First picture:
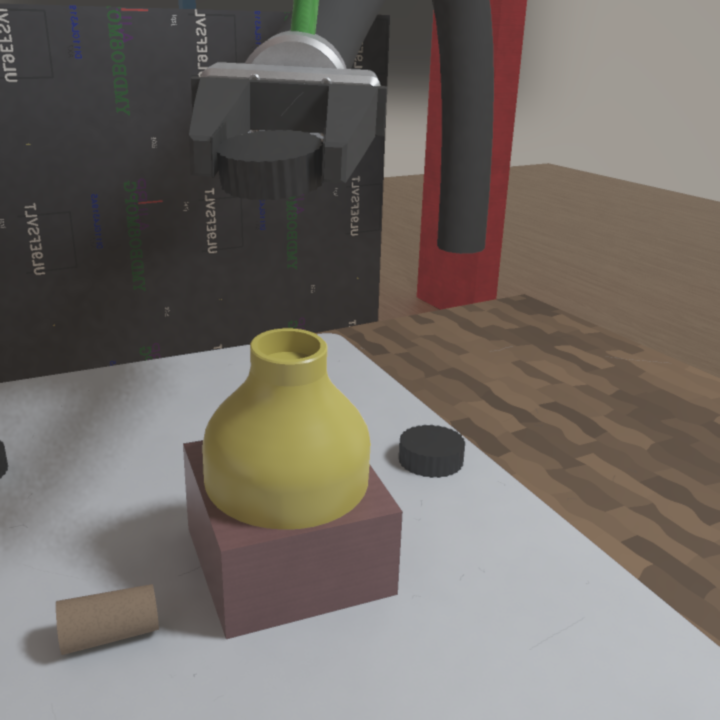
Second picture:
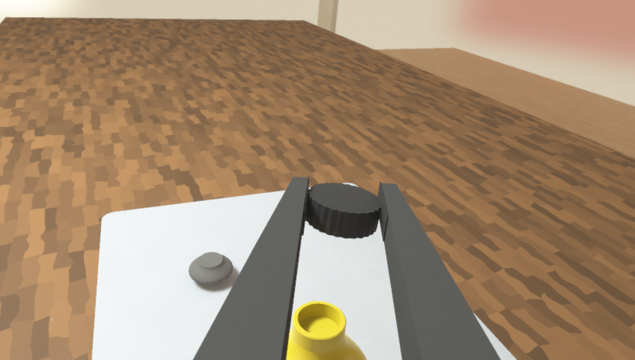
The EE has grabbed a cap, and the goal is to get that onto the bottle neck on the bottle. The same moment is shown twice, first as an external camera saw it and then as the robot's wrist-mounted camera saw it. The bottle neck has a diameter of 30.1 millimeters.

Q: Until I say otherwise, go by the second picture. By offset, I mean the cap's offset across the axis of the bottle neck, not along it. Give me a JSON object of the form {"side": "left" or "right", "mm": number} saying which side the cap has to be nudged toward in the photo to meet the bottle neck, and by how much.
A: {"side": "left", "mm": 6}
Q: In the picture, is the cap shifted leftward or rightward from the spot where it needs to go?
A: It's shifted rightward.
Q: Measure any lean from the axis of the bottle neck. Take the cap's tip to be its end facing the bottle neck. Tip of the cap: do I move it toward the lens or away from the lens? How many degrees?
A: Away from the lens, 5°
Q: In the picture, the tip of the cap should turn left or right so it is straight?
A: right
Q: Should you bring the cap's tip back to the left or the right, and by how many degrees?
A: The right, 5°
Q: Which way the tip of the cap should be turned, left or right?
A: It should be turned to the right.
